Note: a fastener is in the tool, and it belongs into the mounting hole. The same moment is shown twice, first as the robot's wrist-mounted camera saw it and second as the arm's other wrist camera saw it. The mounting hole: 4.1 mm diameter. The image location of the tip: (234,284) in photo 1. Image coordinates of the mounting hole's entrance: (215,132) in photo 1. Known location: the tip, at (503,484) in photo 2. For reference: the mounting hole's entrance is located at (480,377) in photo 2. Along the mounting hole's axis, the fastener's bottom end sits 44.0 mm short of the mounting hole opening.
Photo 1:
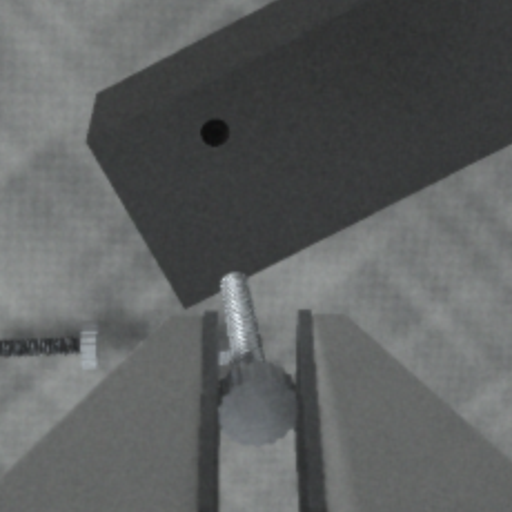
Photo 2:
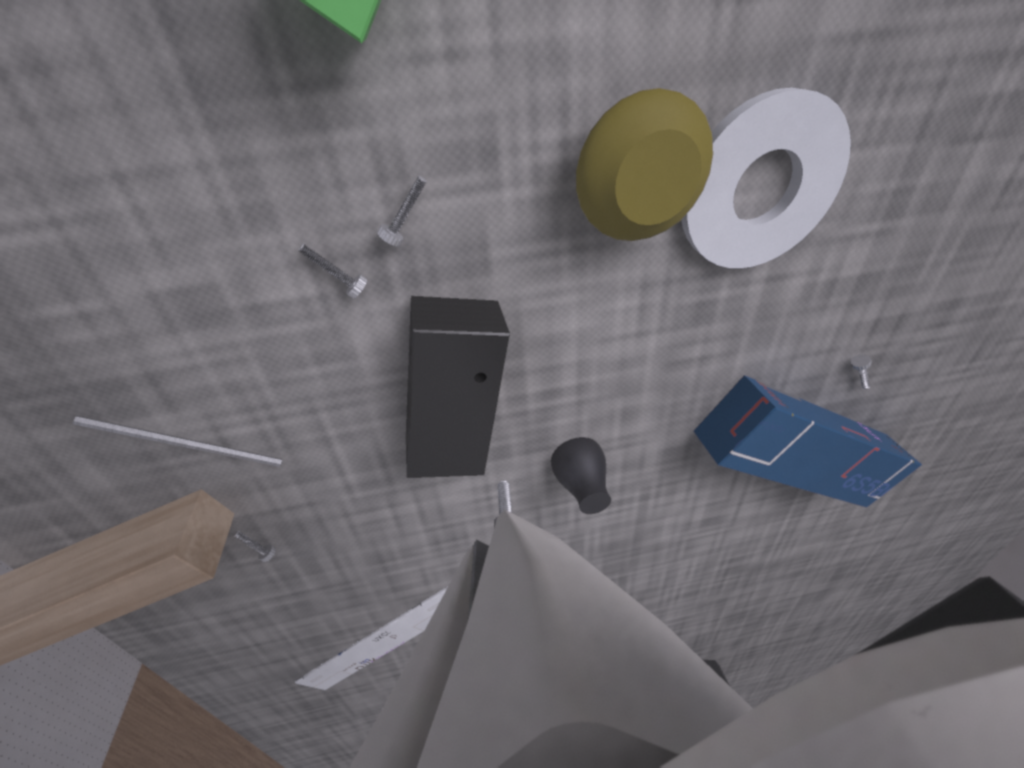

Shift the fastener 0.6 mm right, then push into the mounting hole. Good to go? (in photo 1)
Not yet. That move goes the wrong way. Swing the fastener's back end 3 degrees left and 7 degrees towards the camera, pivoting on its tip. Shift the fastener 0.6 mm left. Then push it straight in.
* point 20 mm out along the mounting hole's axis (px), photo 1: (220,189)
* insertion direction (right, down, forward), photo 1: [-0.06, -0.22, 0.97]
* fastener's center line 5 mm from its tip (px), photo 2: (504,500)
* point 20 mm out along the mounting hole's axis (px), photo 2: (490,419)
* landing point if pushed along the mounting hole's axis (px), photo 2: (478,378)
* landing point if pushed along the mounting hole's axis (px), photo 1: (219,134)

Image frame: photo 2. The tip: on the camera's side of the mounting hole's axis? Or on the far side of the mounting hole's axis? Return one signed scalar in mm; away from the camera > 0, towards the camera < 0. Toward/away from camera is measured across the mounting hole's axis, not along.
0.2
